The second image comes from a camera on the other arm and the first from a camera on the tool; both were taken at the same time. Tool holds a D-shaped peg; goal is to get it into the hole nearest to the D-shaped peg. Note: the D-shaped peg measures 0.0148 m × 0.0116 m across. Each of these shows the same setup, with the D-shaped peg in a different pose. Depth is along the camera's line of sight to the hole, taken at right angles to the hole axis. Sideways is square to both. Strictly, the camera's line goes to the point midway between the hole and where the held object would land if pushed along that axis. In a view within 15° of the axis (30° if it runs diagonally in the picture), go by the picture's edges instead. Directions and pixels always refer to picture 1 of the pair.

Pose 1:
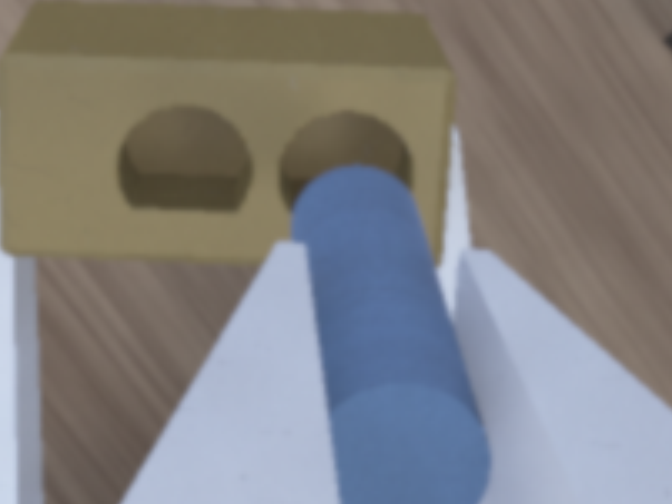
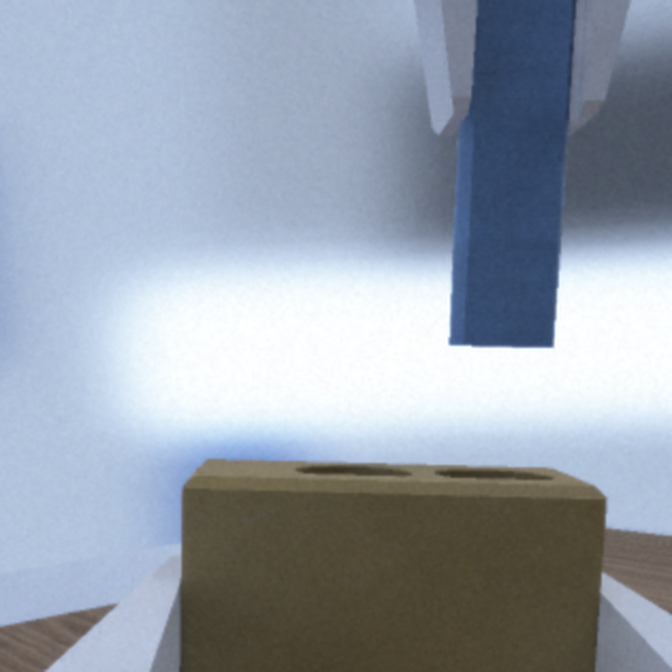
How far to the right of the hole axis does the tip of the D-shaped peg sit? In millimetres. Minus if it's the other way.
0
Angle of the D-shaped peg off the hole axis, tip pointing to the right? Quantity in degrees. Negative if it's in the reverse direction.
0
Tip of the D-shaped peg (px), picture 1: [355, 227]

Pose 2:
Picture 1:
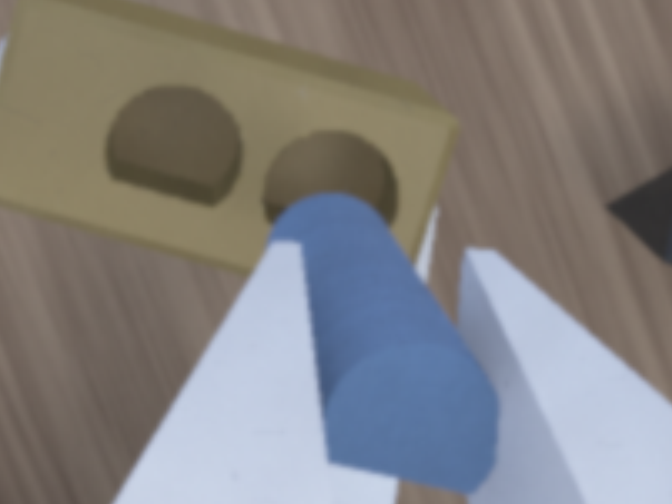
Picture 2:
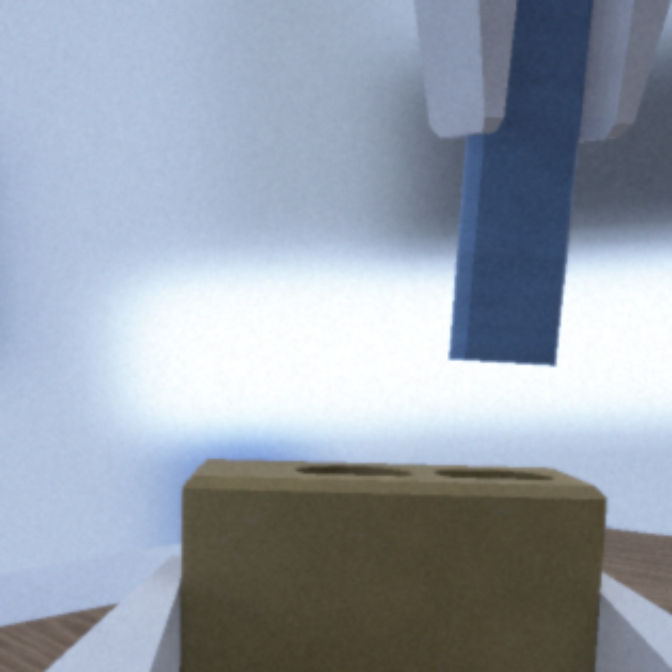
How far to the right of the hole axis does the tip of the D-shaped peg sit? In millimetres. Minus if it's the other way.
-2
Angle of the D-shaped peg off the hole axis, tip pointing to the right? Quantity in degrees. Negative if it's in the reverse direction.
-2
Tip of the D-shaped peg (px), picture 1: [329, 256]

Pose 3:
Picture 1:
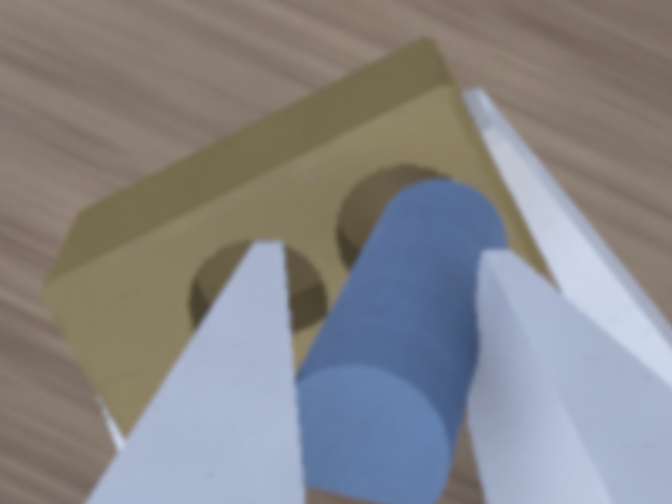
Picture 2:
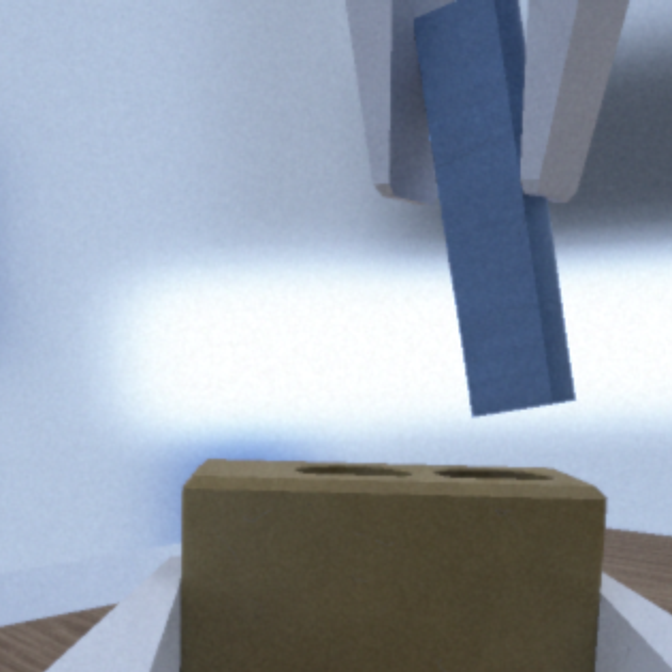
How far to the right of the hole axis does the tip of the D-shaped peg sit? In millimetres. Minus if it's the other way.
4
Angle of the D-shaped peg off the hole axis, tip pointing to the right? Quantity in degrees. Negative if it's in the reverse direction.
11
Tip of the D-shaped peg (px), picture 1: [441, 241]

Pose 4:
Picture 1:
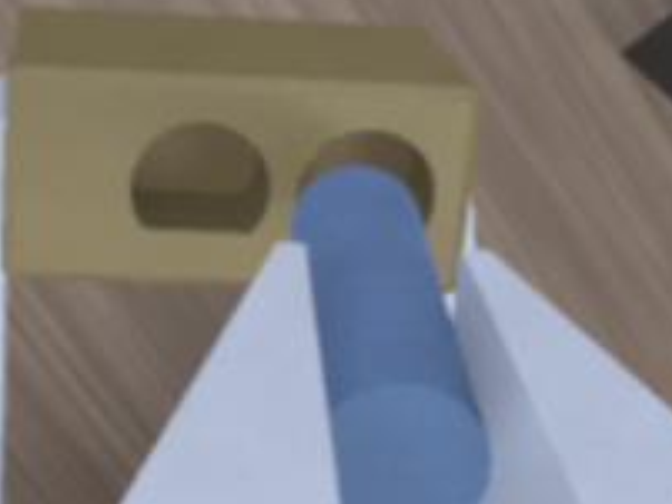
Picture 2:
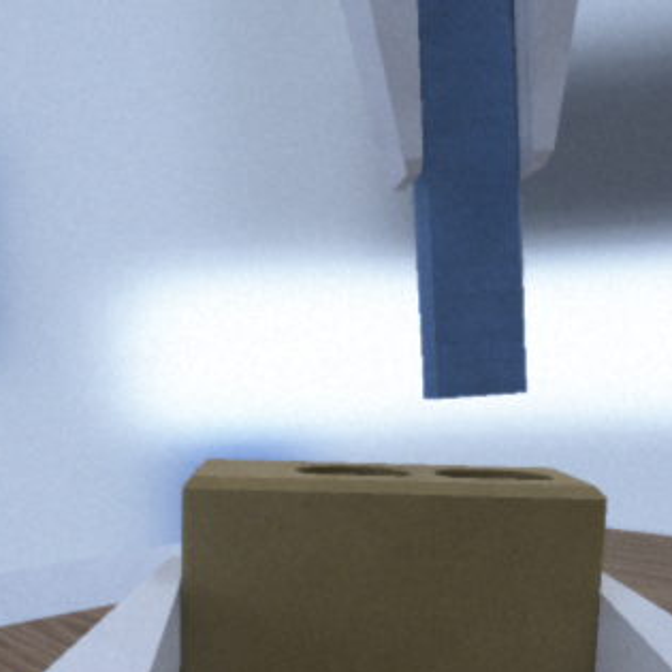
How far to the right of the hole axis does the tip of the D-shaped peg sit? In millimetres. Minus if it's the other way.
-3
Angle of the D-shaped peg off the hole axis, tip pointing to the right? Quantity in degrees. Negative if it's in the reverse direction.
5
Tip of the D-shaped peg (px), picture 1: [355, 227]

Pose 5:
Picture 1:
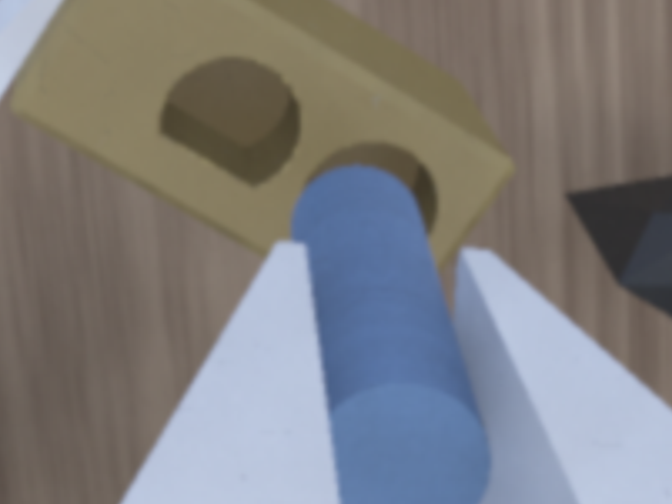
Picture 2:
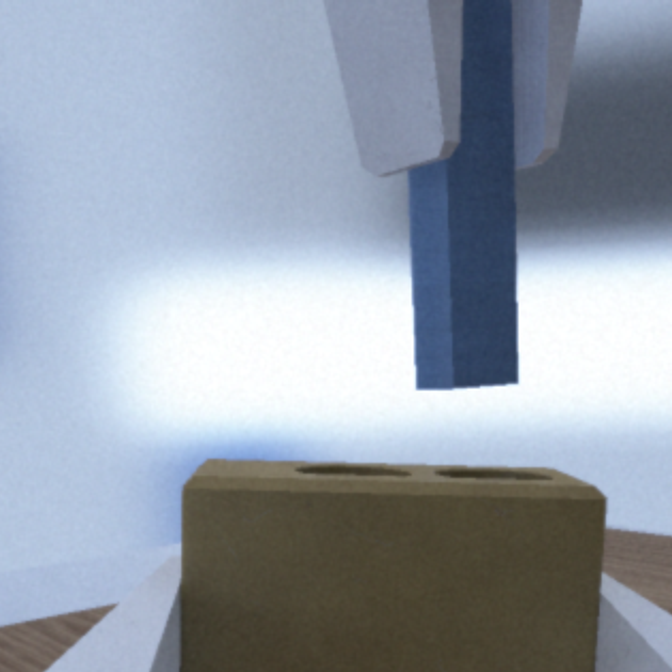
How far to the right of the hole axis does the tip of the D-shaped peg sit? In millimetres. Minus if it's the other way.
-2
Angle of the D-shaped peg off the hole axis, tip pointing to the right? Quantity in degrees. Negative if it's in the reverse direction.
3
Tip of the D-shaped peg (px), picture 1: [355, 227]

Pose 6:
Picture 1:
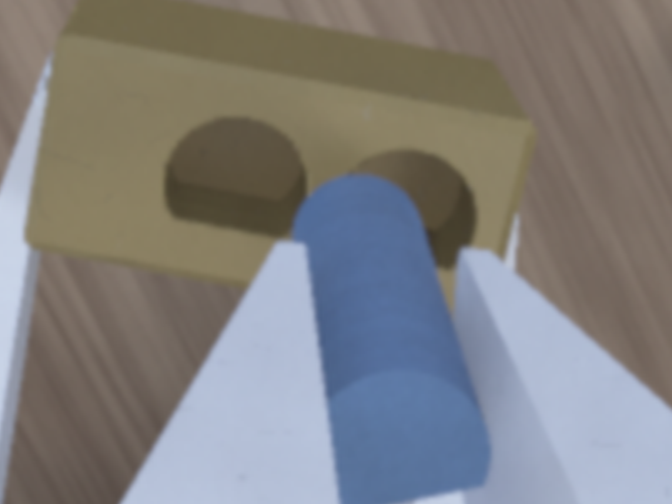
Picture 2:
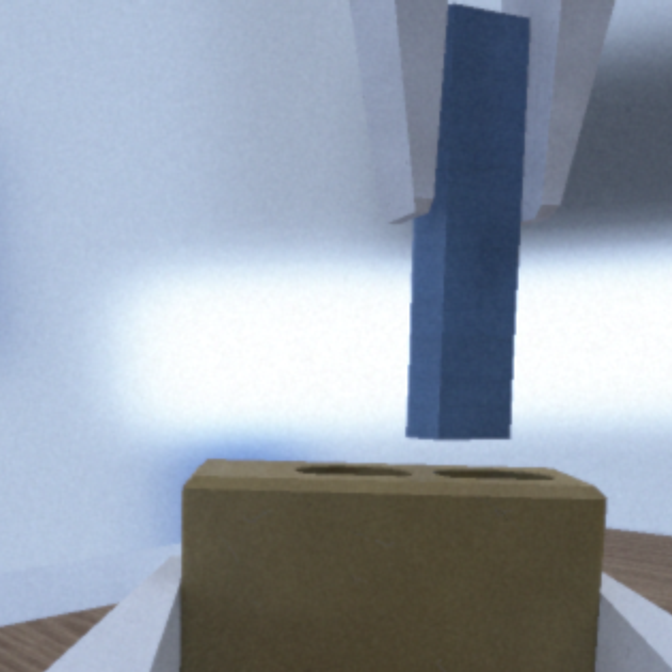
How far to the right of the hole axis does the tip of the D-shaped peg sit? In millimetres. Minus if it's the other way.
-6
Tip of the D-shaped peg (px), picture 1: [357, 236]
